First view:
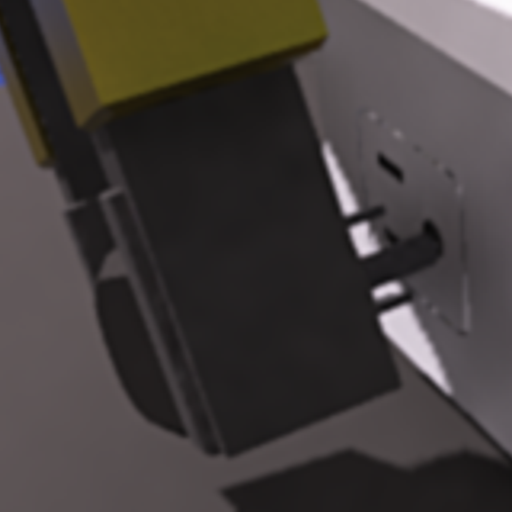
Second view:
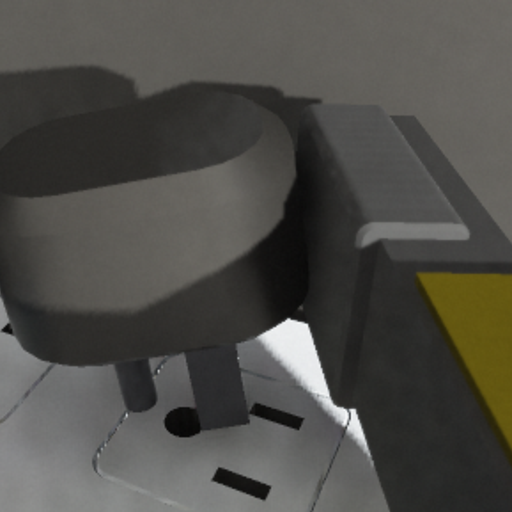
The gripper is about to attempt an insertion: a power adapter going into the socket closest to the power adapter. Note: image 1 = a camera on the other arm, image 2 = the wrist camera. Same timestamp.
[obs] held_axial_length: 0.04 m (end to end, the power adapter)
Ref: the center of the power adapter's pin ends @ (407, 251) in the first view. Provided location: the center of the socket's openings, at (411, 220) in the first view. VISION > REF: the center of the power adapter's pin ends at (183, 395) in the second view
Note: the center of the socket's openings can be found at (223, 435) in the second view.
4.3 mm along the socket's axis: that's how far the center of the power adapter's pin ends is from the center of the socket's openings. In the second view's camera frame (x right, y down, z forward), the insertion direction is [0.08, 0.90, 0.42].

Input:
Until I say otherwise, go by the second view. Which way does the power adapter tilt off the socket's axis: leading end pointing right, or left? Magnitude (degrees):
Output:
right, 7.2°
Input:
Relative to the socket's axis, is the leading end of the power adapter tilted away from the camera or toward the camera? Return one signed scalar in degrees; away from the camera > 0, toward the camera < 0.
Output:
0.8
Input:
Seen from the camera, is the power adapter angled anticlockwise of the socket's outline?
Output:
Yes
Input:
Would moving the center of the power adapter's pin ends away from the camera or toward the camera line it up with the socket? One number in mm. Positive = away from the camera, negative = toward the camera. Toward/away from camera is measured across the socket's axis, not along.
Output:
-3
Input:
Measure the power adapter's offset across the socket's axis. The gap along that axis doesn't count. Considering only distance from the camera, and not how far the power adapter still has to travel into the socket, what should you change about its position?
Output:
Move it closer to the camera
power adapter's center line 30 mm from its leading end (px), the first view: (219, 325)
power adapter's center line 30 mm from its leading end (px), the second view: (141, 211)
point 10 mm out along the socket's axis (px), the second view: (221, 378)
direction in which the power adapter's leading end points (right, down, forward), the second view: [0.21, 0.88, 0.42]
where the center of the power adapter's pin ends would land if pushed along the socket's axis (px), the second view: (185, 419)
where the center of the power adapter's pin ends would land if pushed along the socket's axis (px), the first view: (433, 241)
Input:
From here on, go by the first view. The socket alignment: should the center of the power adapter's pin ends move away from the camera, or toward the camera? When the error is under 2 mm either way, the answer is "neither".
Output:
away
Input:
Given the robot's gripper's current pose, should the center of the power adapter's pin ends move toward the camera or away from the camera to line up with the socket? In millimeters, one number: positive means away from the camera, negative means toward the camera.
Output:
5
